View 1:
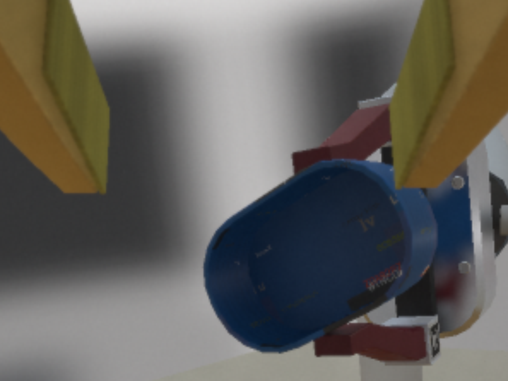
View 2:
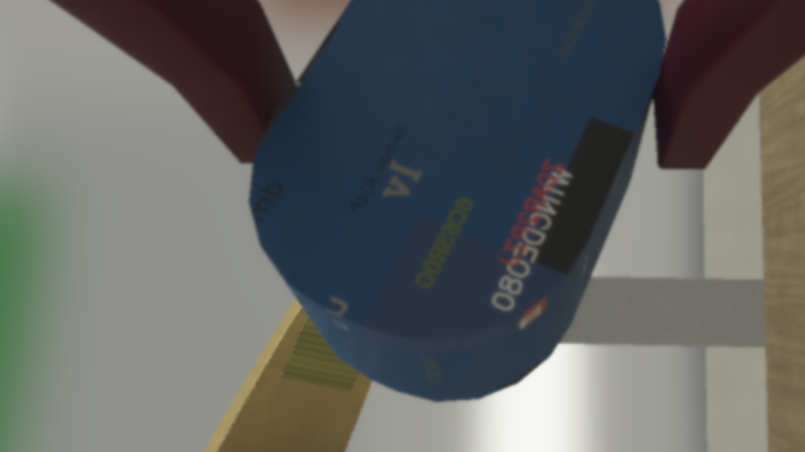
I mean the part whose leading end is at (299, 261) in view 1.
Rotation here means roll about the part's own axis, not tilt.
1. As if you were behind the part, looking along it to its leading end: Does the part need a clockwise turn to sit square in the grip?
no
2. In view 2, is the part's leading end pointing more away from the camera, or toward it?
away
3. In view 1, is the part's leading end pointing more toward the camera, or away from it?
toward
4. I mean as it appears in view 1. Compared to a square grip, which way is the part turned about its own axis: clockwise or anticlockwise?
anticlockwise
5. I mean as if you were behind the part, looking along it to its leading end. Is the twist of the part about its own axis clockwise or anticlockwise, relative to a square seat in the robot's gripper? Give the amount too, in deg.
clockwise, 23°
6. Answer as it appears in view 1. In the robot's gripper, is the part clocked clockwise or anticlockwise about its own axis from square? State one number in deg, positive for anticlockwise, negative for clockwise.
23
